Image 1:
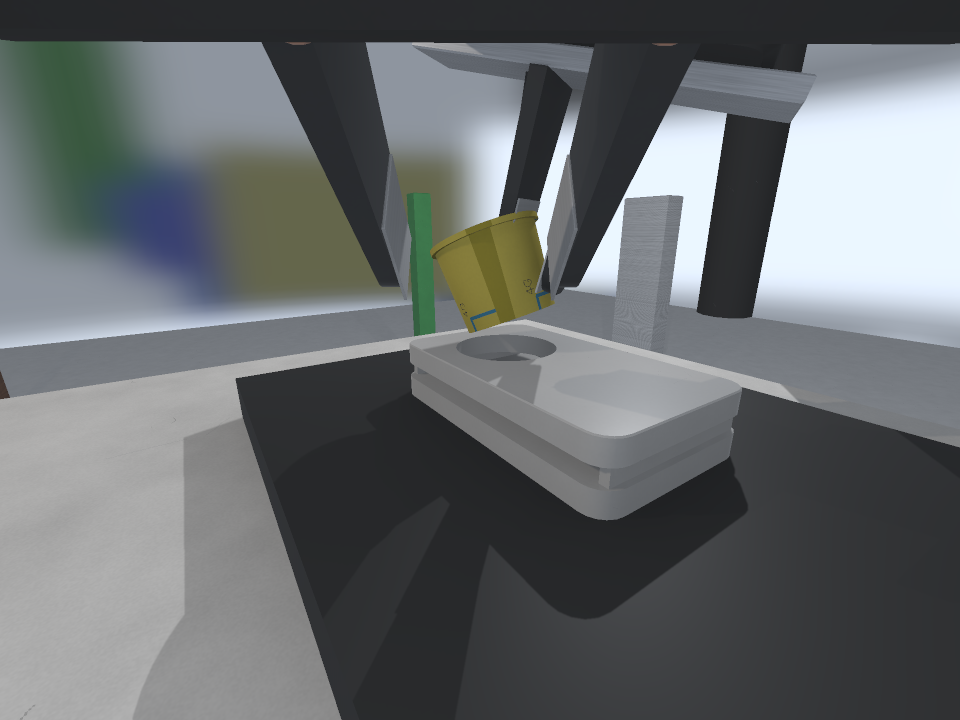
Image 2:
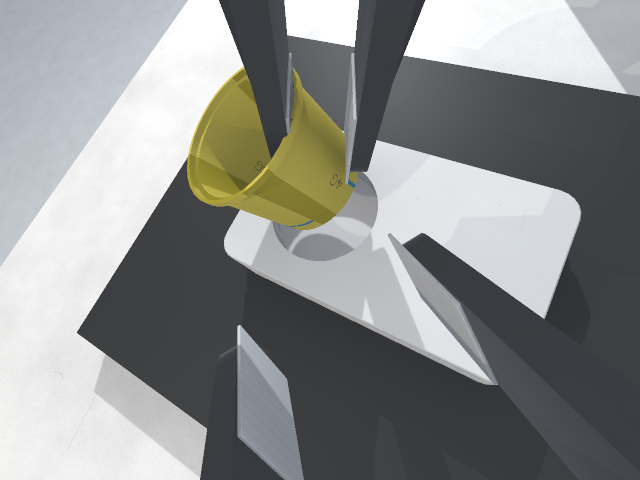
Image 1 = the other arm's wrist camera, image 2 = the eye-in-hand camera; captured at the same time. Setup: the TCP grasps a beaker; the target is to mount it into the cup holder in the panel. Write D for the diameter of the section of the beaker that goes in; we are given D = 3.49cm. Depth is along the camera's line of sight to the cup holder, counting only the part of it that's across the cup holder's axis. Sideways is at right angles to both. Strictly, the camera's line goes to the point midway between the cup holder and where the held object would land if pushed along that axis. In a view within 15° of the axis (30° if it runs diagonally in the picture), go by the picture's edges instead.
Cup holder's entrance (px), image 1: [506, 346]
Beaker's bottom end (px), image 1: [511, 318]
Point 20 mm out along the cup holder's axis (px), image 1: [506, 294]
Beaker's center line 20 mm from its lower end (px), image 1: [494, 268]
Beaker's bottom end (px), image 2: [314, 180]
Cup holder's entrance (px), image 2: [323, 208]
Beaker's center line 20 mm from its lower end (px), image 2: [272, 152]
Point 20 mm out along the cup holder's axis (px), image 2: [306, 181]
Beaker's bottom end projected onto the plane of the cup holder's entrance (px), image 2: [321, 193]
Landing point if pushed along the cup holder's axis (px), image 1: [511, 342]
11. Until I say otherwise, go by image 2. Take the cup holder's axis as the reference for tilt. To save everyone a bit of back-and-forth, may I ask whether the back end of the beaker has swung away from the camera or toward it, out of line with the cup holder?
Away
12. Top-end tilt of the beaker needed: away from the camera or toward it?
The top end needs tilting 10° toward the camera.
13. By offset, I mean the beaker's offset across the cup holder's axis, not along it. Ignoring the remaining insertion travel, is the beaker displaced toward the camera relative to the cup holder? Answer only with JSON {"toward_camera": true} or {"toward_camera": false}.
{"toward_camera": false}
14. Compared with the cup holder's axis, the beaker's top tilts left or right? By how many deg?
19° left
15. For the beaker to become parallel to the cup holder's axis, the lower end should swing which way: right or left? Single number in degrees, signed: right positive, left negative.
-19
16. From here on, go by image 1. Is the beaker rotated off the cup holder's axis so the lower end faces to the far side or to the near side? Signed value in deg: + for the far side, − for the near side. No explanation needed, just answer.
-9
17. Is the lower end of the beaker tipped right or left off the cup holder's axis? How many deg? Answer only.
20° right
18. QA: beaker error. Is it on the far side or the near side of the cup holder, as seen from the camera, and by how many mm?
Far side, 5.7 mm
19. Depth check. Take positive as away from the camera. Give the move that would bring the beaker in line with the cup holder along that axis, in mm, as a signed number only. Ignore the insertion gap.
-5.7
